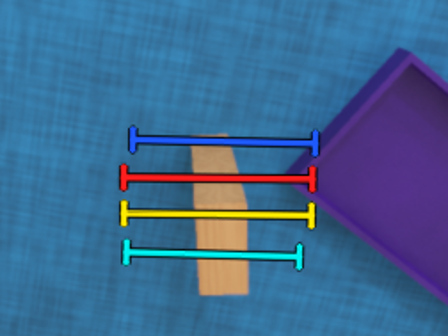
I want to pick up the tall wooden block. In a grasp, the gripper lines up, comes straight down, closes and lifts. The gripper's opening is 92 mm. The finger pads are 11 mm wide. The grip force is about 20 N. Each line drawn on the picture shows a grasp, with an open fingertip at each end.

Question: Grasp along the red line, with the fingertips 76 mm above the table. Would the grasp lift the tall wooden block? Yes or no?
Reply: Yes
